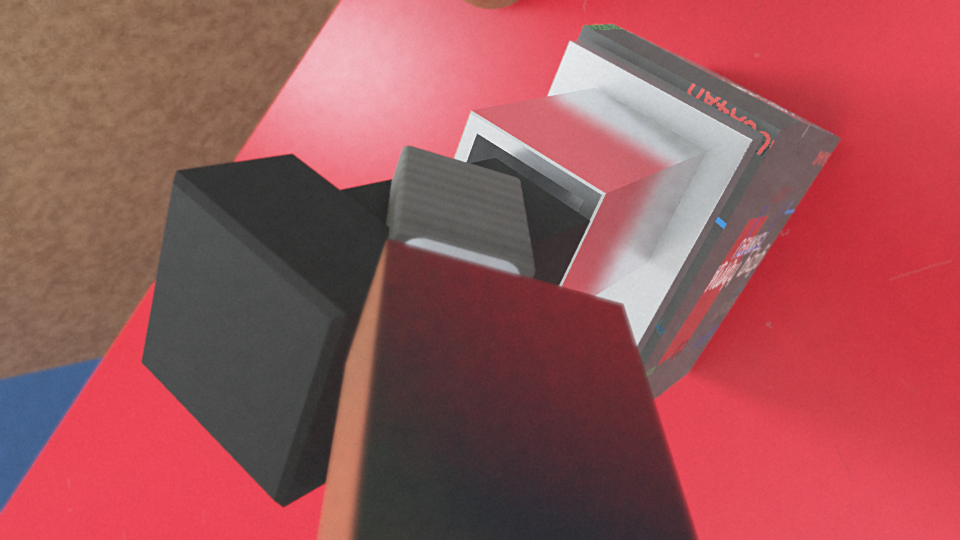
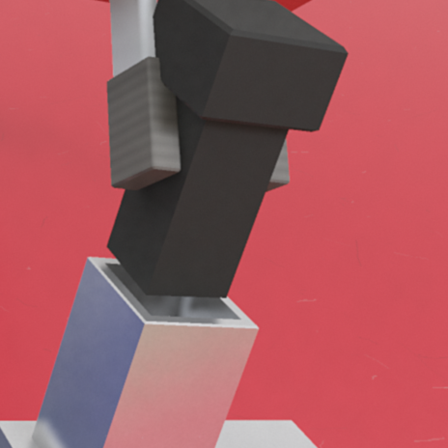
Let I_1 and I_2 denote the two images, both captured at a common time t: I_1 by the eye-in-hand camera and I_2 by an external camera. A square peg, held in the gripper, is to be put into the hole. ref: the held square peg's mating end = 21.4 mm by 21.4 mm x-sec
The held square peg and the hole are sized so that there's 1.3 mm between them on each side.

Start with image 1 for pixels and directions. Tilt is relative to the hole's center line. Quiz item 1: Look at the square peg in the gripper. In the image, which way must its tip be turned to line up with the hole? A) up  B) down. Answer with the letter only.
A
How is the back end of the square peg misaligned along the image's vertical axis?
Tilted up
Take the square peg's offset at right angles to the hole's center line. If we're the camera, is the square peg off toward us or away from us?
toward us
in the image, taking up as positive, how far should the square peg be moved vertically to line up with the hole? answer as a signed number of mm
+4 mm
